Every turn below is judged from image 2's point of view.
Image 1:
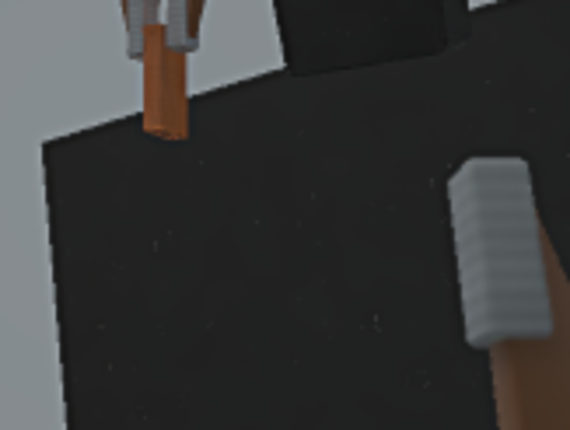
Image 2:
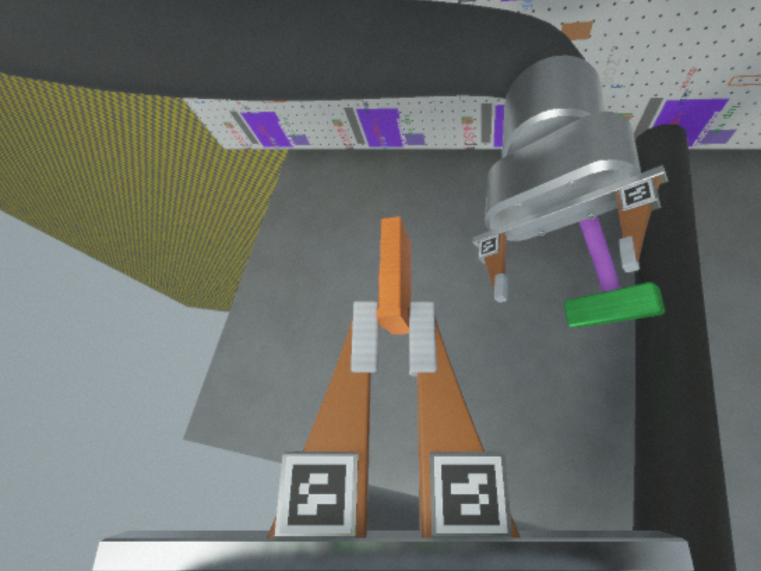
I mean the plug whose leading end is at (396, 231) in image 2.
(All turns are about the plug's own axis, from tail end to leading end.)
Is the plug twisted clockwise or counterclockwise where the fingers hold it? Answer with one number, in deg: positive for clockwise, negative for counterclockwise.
-13
